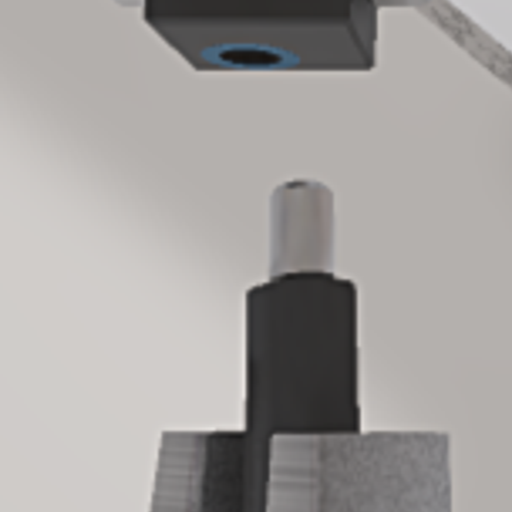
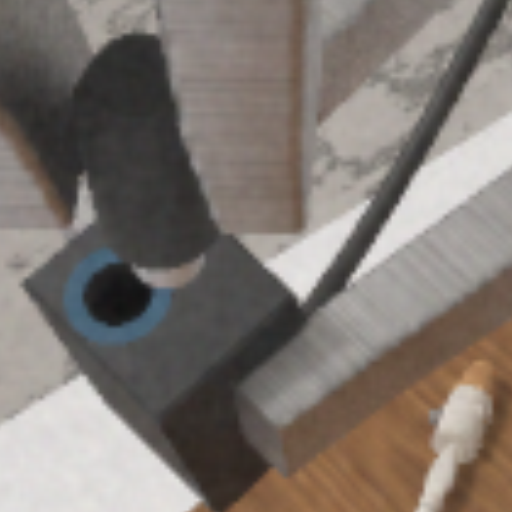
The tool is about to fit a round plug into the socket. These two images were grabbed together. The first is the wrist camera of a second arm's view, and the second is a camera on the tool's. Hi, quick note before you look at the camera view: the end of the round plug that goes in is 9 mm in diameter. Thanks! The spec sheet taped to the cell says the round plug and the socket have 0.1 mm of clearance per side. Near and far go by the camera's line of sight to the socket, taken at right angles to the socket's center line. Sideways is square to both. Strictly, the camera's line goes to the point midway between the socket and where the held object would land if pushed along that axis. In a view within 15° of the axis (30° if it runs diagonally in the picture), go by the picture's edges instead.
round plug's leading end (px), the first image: [300, 186]
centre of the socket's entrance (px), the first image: [250, 57]
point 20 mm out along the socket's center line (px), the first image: [237, 191]
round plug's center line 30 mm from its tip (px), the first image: [302, 416]
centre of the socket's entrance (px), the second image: [118, 293]
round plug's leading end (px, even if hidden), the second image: [168, 257]
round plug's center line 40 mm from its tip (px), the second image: [144, 110]
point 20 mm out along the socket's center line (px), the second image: [83, 233]
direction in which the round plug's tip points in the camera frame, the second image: [-0.13, 0.42, 0.90]
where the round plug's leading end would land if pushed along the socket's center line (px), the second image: [196, 316]
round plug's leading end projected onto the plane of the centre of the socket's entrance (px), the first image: [311, 47]
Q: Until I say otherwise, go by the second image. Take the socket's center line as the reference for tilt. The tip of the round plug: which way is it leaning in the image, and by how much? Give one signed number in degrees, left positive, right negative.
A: 6°
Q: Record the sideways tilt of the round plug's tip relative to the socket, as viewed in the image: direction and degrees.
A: Left, 6°
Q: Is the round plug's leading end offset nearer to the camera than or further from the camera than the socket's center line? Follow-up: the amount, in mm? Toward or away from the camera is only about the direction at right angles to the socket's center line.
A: nearer, 8 mm
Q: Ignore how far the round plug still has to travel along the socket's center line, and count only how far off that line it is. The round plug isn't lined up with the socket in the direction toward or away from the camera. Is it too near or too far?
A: Too near
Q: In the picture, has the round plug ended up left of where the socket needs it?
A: No
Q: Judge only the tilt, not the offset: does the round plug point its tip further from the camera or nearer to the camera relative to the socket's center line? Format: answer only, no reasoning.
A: further
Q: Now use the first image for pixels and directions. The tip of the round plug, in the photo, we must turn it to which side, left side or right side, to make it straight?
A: right
